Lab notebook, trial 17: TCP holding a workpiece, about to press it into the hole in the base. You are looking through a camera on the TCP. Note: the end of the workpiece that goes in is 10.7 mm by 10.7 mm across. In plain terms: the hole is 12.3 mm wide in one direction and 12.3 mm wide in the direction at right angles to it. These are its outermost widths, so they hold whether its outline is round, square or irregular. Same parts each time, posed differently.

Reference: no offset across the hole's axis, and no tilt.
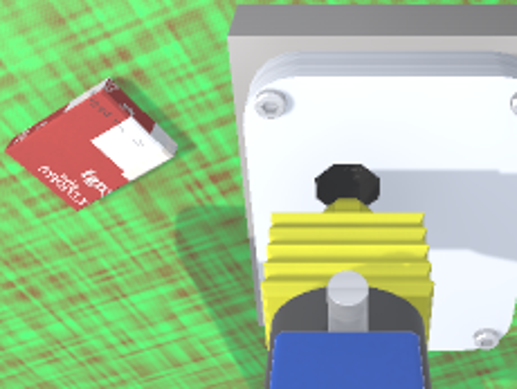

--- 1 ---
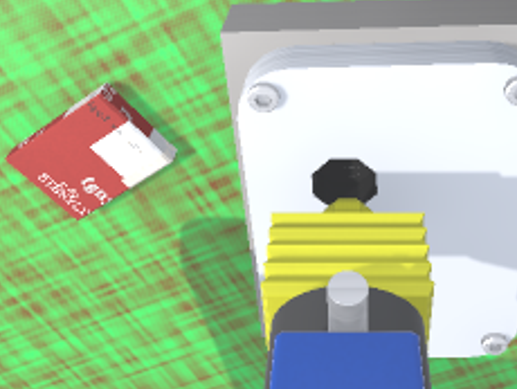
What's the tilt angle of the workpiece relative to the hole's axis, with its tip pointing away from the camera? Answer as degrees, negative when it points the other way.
-3.0
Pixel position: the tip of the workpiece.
(347, 215)
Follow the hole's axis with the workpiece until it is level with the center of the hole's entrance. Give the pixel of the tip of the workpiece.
(347, 191)

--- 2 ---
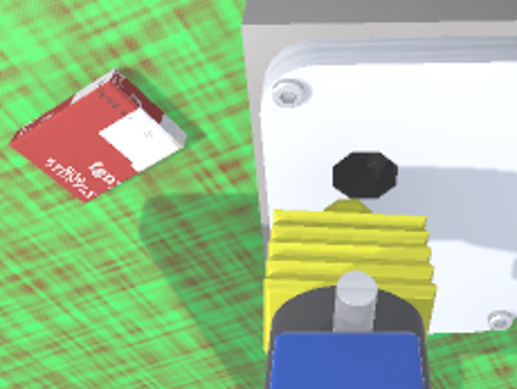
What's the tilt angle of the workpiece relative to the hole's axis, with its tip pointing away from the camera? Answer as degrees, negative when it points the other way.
2.0
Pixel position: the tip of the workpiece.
(347, 215)
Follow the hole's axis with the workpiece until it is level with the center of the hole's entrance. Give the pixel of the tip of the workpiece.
(346, 187)

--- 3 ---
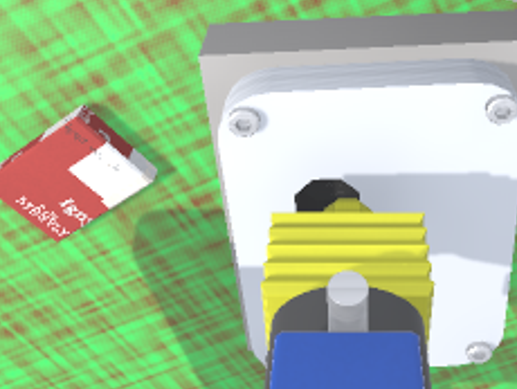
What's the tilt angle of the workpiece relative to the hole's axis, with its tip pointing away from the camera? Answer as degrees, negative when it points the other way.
-1.8
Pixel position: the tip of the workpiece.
(347, 215)
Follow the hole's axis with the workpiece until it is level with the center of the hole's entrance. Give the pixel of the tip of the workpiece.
(346, 197)

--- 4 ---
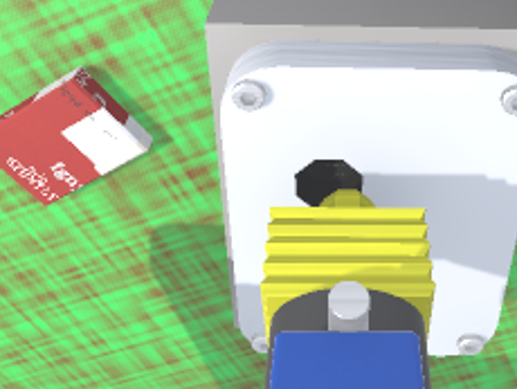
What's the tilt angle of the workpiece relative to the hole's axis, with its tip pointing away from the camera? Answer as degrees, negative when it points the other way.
-5.0
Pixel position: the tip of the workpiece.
(347, 205)
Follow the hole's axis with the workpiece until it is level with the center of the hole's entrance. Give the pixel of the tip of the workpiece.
(347, 192)

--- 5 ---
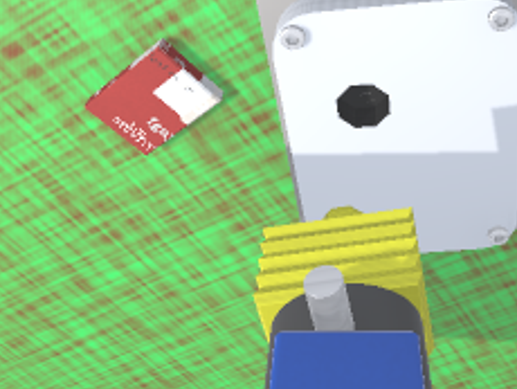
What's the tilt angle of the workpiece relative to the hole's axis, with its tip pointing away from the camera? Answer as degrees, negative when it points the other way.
3.9
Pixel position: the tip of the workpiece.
(344, 223)
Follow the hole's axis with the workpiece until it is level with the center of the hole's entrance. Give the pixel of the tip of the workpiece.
(346, 107)

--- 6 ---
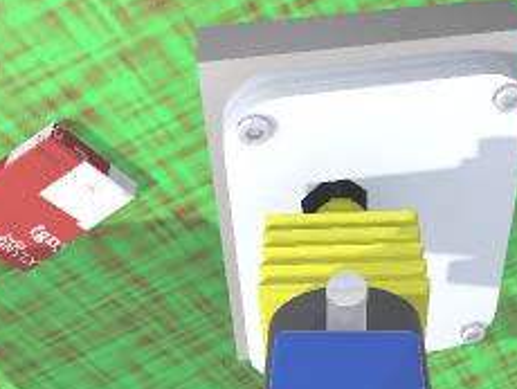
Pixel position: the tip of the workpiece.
(340, 215)
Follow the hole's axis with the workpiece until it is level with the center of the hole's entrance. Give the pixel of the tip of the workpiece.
(338, 205)

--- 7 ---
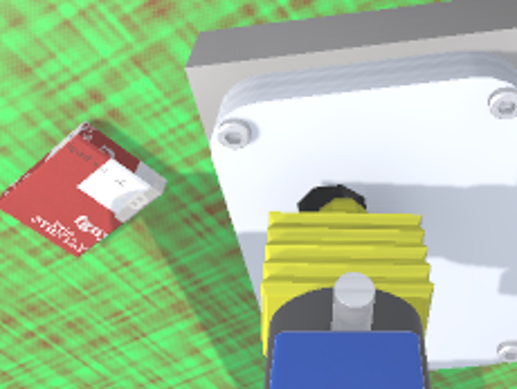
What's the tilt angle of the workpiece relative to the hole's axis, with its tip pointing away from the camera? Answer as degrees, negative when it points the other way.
-0.2
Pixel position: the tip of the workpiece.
(342, 215)
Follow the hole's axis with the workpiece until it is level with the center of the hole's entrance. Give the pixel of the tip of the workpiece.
(342, 214)
